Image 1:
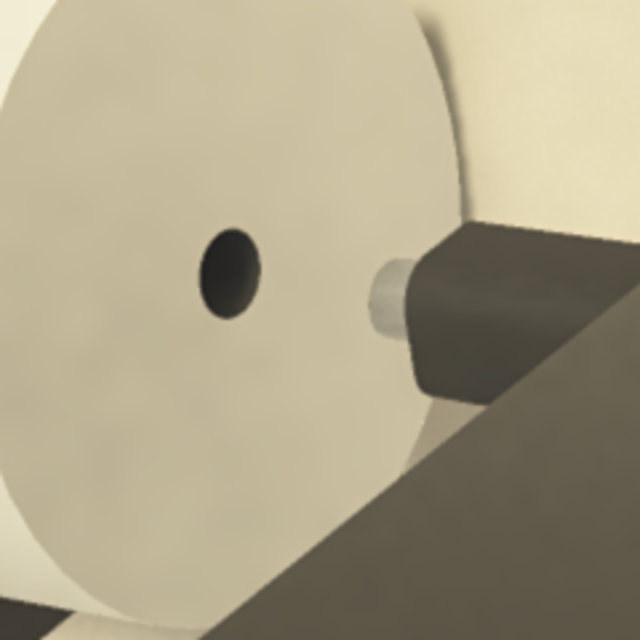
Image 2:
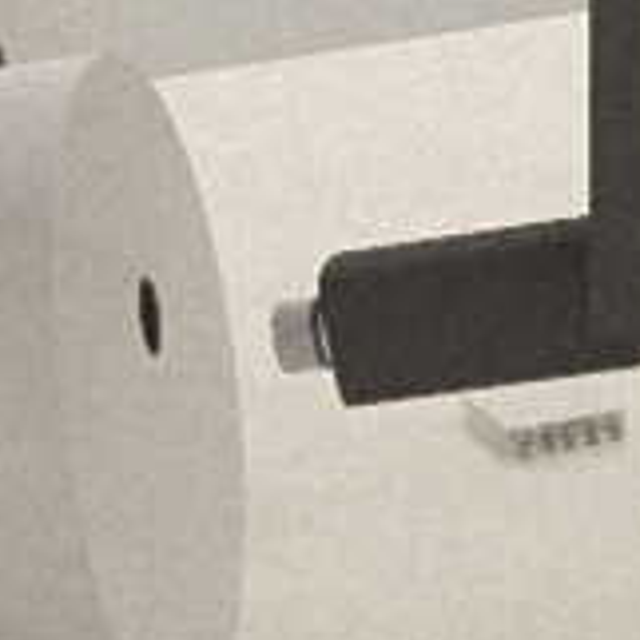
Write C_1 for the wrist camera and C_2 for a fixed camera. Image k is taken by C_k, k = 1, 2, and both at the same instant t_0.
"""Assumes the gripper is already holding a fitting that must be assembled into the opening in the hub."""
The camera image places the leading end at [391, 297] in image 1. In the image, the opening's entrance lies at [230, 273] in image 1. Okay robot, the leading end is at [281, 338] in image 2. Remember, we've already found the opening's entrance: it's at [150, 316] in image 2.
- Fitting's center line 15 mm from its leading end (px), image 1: [569, 325]
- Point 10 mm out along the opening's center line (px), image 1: [345, 285]
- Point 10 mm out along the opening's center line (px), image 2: [261, 302]
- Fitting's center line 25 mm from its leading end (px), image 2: [567, 297]
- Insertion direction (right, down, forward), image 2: [-0.97, 0.13, 0.21]
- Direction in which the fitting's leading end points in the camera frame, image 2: [-0.96, 0.15, 0.25]
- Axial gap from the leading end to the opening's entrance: 12 mm
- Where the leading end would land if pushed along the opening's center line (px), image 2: [150, 354]
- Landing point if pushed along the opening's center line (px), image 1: [260, 283]
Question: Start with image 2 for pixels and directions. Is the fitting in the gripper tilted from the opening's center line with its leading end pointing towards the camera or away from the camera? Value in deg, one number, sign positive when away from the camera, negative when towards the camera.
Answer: 2
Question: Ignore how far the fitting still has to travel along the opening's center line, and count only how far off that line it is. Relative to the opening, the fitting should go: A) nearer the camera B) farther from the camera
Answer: B
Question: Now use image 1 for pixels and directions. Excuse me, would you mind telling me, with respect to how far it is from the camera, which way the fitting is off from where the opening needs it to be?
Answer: Too far from the camera
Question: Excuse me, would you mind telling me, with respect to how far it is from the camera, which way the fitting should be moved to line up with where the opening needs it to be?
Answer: Nearer the camera
